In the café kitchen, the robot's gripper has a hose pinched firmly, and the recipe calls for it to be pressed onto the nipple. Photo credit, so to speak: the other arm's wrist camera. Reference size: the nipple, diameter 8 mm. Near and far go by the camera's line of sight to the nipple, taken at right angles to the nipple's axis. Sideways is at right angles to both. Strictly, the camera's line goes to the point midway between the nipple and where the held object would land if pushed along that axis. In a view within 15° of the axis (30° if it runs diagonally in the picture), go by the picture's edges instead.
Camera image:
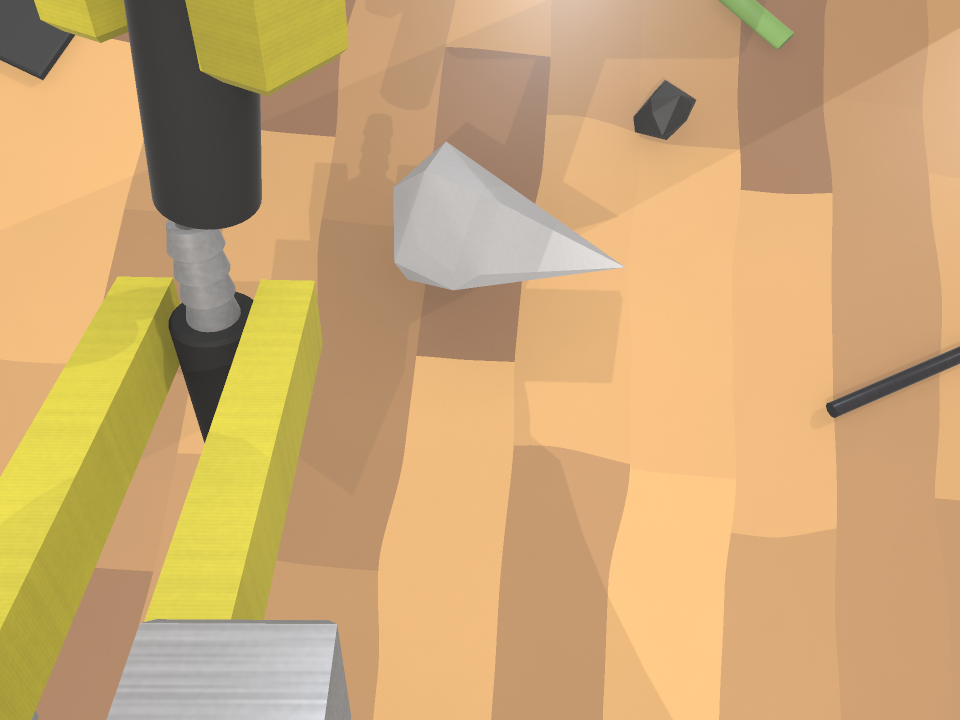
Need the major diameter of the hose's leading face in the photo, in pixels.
109 px
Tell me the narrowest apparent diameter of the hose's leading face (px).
65 px
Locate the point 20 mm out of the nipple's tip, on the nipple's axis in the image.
(154, 81)
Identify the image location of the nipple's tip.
(189, 221)
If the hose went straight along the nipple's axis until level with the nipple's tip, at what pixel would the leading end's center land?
(218, 244)
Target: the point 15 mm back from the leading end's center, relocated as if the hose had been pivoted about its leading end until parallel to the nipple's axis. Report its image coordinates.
(181, 83)
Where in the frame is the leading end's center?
(208, 197)
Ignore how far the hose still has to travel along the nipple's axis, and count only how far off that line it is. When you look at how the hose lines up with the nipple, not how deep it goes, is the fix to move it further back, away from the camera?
Yes
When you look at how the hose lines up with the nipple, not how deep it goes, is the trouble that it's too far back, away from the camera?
No
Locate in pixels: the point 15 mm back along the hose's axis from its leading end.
(199, 90)
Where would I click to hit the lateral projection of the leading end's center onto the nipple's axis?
(178, 175)
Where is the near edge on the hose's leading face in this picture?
(215, 231)
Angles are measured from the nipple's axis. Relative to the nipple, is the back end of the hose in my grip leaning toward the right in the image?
Yes
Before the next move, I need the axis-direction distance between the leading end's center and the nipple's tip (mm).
7.2 mm
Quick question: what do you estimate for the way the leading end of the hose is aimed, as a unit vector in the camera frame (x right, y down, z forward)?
[-0.19, 0.65, 0.73]
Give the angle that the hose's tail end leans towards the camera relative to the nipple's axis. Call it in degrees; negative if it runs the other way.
7.8
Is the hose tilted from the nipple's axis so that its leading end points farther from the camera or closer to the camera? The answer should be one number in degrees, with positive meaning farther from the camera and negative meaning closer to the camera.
7.8
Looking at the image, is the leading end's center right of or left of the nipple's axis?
Right
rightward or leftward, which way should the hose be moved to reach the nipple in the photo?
leftward
